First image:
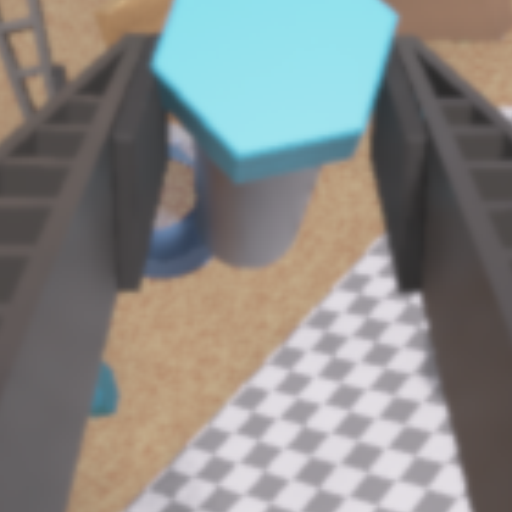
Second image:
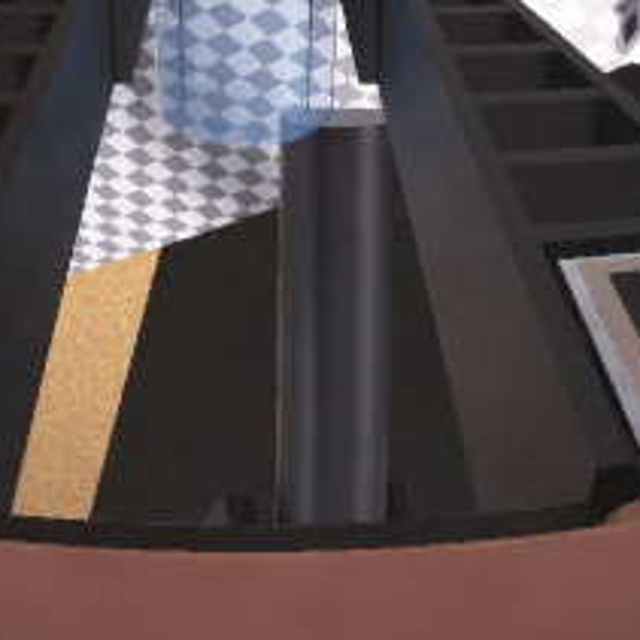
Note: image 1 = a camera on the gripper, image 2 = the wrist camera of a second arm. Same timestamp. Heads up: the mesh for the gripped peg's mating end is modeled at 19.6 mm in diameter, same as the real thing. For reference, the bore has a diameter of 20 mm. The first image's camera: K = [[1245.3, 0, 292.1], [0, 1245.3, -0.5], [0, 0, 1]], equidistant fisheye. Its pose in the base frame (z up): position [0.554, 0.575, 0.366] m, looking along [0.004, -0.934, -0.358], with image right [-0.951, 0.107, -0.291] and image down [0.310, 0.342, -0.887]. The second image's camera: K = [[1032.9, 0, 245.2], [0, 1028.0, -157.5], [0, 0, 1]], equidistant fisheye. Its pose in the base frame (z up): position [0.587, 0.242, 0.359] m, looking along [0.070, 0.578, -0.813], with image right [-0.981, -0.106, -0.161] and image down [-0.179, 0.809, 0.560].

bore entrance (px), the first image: (162, 209)
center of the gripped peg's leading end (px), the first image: (247, 218)
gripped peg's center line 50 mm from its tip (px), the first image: (258, 151)
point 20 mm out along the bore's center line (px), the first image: (168, 227)
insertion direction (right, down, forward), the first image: [-0.15, 0.01, 0.99]
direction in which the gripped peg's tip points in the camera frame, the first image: [-0.07, 0.37, 0.93]
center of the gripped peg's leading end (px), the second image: (339, 116)
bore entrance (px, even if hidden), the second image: (245, 101)
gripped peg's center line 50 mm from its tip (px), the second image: (334, 394)
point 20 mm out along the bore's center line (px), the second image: (245, 203)
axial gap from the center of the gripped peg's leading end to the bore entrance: 5 mm
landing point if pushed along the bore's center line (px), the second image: (341, 87)
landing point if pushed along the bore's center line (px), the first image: (244, 213)
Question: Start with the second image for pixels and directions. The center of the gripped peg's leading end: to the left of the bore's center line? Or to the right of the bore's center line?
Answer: right
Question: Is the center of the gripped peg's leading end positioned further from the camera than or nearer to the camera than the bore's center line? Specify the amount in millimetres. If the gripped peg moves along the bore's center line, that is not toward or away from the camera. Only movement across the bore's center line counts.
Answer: further, 5 mm
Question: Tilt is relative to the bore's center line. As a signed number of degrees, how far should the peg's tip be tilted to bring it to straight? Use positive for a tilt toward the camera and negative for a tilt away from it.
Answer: +21.7°
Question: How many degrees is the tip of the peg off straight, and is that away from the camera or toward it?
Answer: 21.7°, away from the camera
